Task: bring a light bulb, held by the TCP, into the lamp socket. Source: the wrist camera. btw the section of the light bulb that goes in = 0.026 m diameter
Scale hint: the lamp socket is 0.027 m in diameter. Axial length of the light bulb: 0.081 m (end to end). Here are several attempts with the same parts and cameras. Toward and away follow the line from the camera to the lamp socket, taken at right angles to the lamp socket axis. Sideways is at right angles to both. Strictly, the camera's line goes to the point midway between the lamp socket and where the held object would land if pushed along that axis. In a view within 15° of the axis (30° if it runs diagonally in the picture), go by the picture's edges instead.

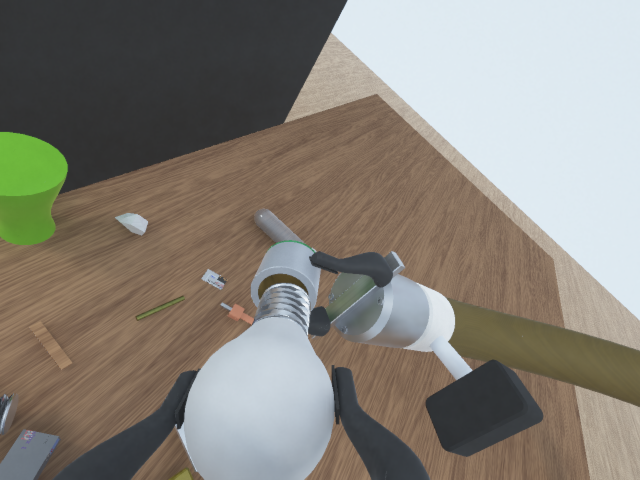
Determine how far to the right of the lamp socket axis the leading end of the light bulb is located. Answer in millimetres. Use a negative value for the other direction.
2.5
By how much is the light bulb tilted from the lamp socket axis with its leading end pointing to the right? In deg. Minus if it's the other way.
-2
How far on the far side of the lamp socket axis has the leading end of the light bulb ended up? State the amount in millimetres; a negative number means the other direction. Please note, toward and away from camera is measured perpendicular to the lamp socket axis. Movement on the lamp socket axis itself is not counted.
-0.7
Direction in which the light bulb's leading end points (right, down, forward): [0.05, -0.45, 0.89]

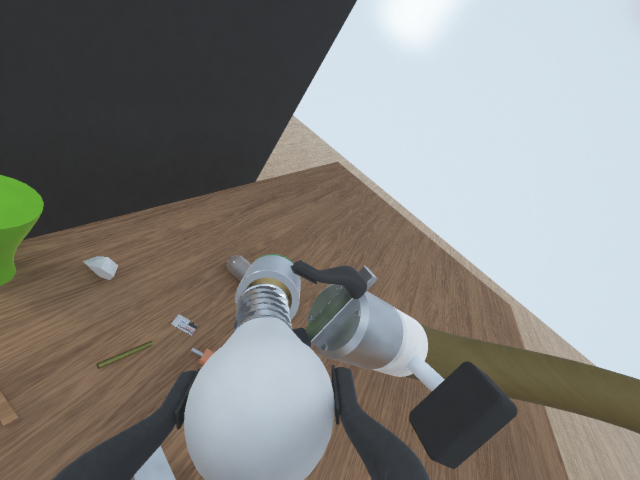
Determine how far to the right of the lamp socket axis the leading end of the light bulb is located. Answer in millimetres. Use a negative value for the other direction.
-1.7
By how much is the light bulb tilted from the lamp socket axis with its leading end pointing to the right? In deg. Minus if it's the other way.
-11
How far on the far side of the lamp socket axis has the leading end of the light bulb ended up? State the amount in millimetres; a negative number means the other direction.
-4.6
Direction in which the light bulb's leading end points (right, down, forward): [-0.16, -0.45, 0.88]

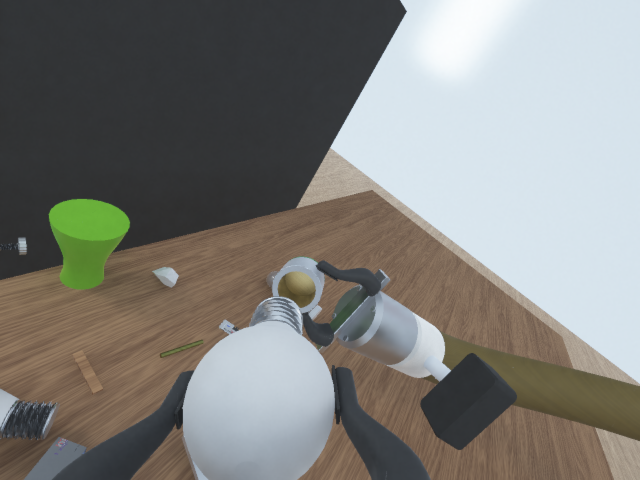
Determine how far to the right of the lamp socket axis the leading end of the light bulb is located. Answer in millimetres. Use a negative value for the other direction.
-1.7
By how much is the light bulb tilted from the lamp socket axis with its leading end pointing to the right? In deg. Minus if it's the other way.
-9
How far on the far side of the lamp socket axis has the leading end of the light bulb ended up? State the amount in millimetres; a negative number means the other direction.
-2.8
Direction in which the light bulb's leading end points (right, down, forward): [-0.03, -0.25, 0.97]

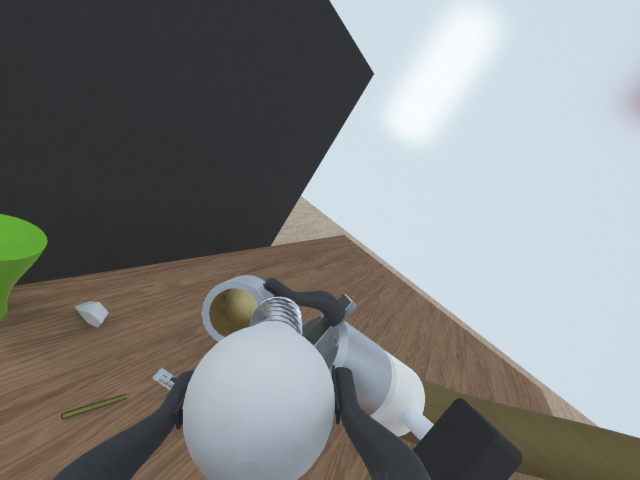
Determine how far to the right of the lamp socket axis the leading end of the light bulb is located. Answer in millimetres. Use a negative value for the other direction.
24.2
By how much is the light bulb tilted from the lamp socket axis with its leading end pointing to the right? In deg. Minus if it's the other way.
-2
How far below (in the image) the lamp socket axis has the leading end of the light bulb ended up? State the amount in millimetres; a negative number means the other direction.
1.1
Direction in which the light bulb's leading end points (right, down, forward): [-0.03, -0.25, 0.97]
